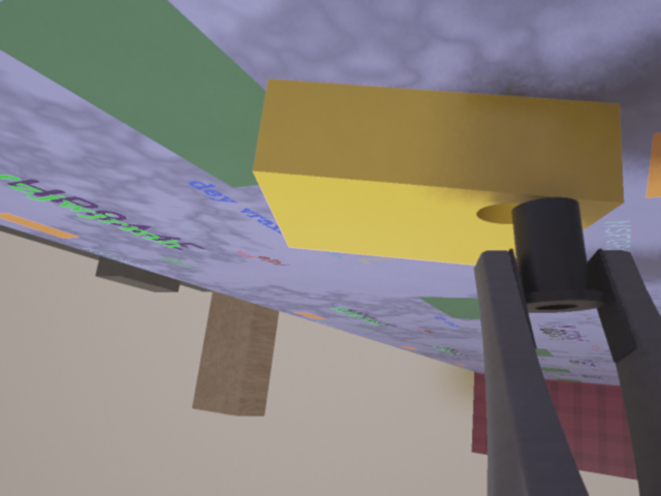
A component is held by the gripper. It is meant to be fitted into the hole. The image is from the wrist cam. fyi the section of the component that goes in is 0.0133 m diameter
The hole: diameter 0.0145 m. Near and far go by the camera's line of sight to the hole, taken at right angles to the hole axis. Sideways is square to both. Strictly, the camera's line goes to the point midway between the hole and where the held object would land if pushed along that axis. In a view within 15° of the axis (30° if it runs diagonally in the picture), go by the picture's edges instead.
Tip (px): (544, 208)
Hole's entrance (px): (507, 214)
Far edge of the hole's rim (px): (508, 224)
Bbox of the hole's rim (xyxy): [476, 203, 540, 224]
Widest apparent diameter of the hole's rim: 64 px
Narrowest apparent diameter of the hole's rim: 21 px
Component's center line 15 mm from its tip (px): (552, 277)
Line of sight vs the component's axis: 72°
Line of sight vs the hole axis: 70°
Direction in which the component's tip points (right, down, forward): [0.00, -0.97, 0.26]
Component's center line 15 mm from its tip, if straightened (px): (544, 277)
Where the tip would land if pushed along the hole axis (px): (544, 196)
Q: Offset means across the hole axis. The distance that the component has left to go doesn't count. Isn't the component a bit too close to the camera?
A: Yes
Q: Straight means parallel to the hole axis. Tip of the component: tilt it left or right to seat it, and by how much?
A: Right by 6°
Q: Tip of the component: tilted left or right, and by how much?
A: Left by 6°
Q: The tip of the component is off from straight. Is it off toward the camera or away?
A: toward
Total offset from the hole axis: 13.5 mm
